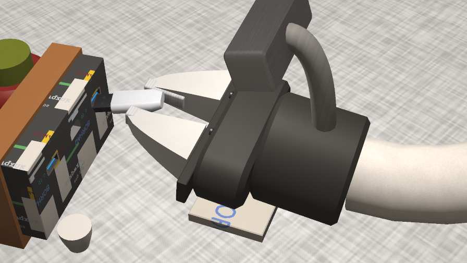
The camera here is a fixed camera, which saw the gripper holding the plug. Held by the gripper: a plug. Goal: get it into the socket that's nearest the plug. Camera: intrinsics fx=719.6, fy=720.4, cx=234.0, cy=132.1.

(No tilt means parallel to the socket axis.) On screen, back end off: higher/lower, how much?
Higher, 13°

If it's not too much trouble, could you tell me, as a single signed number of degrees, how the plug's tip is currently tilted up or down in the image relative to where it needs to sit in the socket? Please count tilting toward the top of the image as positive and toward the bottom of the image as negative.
-13°

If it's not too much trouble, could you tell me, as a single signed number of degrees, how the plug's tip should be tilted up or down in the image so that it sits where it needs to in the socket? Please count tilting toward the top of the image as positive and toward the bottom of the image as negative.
+13°

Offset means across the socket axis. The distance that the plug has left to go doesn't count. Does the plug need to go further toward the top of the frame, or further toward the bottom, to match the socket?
Further toward the top
